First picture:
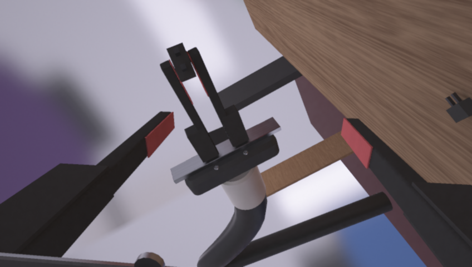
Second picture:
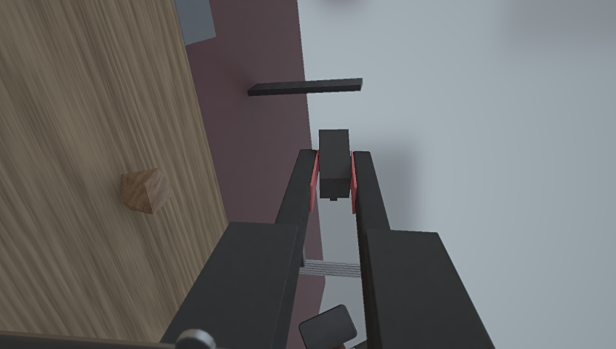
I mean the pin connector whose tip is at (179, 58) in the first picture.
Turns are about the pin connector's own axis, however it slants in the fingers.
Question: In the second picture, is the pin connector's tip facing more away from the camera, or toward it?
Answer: away
